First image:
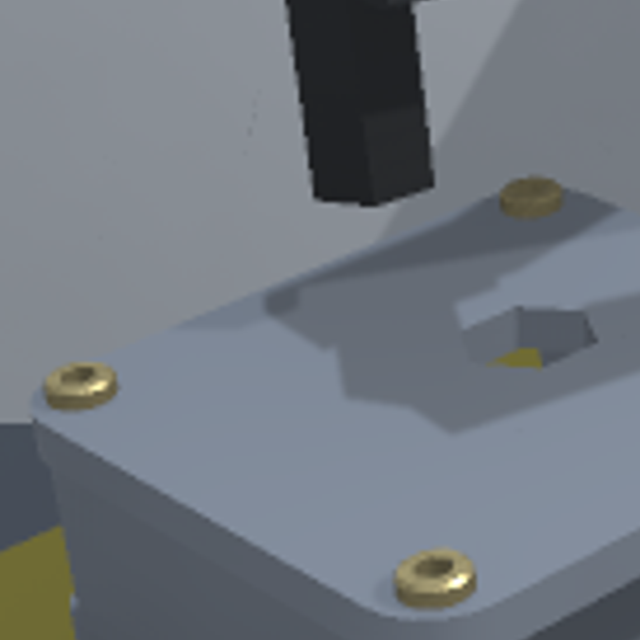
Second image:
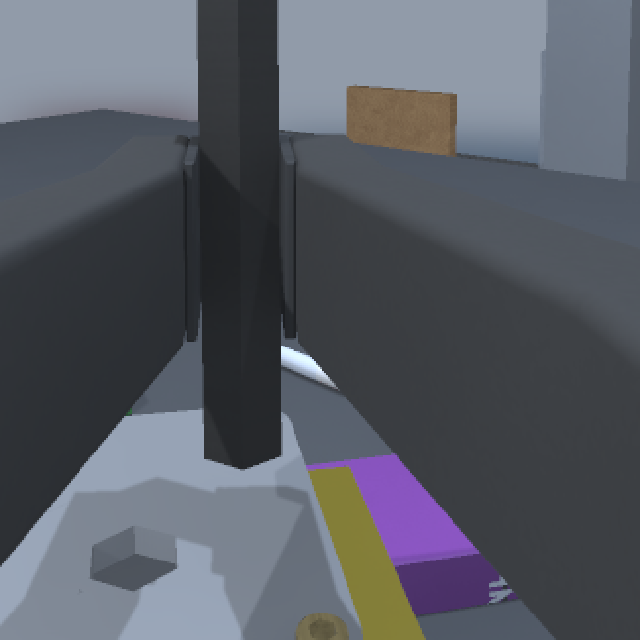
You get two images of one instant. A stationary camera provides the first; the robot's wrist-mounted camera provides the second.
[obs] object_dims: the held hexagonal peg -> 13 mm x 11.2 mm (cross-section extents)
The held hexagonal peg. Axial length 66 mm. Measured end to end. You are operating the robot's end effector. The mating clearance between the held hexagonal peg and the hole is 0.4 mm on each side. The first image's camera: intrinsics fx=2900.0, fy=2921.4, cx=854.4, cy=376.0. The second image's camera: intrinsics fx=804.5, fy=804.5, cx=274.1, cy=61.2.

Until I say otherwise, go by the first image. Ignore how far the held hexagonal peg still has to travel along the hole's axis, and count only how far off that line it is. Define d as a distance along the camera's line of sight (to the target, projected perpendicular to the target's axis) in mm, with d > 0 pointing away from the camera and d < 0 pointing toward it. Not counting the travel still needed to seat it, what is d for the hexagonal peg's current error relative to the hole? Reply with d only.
11

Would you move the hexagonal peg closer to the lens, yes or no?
Yes

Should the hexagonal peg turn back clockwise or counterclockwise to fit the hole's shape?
counterclockwise

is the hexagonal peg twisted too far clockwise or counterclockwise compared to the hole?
clockwise
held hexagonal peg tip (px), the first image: [374, 180]
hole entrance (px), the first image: [528, 336]
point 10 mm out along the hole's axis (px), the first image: [517, 239]
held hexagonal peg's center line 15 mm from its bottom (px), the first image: [354, 30]
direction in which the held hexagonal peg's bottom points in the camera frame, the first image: [0.05, 0.89, 0.46]
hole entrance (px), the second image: [134, 556]
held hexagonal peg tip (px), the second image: [242, 445]
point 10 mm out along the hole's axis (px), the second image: [132, 489]
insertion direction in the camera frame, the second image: [0.01, 1.00, 0.08]
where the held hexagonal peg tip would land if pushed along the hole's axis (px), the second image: [243, 526]
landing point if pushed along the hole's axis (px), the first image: [390, 302]
